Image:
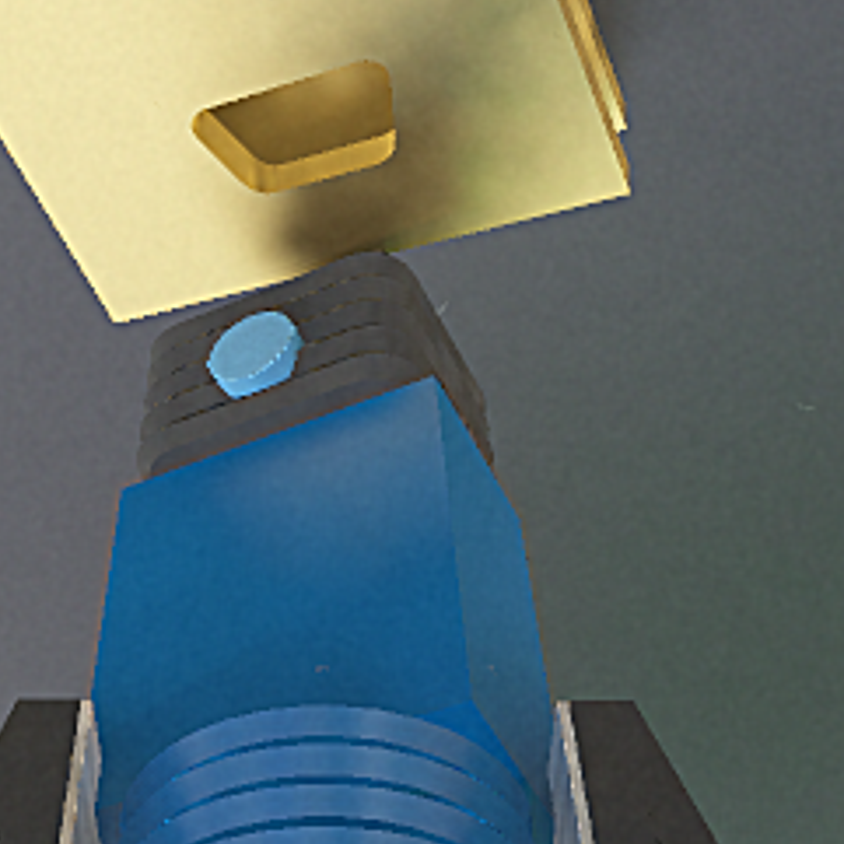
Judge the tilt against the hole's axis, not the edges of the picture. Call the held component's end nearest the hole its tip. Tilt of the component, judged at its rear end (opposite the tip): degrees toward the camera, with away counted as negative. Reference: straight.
2.6°

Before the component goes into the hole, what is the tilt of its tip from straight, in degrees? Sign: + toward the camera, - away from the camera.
-2.6°

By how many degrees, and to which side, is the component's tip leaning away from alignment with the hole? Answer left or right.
8.5 degrees, left

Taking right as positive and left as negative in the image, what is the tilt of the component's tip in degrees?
-8.5°

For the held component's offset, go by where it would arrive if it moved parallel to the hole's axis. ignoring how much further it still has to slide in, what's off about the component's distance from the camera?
it's too far

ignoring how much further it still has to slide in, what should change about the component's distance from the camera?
make it closer

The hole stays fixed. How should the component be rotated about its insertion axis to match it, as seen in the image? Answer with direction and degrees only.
clockwise 2.8 degrees

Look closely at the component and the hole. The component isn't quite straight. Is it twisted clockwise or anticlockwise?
anticlockwise

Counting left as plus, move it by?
6 mm

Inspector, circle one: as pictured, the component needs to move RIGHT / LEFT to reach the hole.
Left

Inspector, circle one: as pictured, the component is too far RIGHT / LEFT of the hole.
Right
